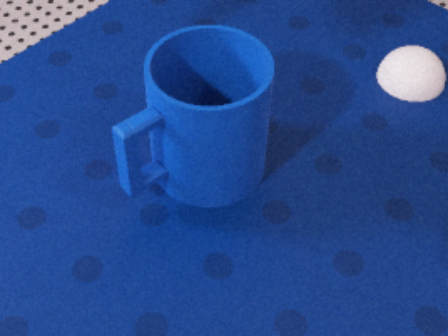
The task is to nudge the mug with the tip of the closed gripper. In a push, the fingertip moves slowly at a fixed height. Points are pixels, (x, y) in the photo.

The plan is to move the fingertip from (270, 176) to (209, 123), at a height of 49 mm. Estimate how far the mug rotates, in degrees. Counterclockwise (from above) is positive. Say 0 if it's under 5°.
0
